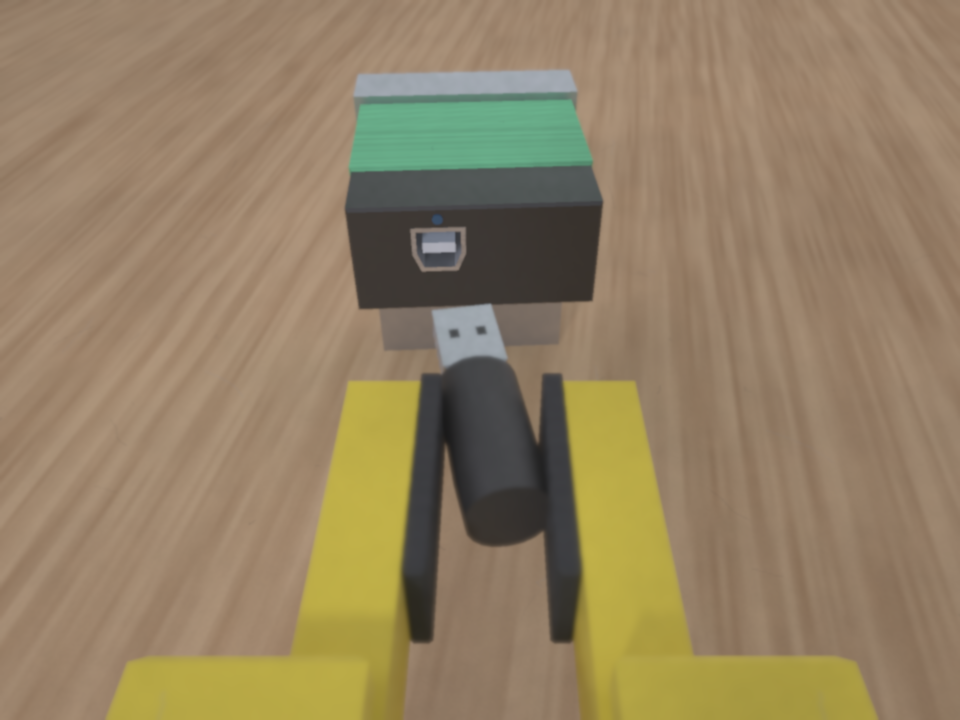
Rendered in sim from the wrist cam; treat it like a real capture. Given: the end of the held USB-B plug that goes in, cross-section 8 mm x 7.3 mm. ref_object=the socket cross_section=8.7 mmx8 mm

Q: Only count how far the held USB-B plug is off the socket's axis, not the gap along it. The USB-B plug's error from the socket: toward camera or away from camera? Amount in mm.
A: Toward camera, 15 mm.
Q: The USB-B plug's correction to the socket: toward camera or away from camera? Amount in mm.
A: Away from camera, 15 mm.
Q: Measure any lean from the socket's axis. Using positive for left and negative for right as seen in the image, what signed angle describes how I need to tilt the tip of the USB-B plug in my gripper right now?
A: -7.0°
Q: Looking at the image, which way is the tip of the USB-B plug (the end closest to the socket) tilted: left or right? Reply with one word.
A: left
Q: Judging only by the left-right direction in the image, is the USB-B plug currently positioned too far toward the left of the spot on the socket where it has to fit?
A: No
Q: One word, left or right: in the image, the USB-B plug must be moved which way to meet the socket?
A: left
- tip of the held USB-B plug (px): [461, 327]
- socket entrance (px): [439, 249]
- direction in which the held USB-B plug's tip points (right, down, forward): [-0.18, -0.64, 0.75]
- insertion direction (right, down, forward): [-0.06, -0.65, 0.76]
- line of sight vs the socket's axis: 32.2 degrees
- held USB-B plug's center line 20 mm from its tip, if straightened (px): [466, 432]
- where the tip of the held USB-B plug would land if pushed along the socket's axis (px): [455, 177]
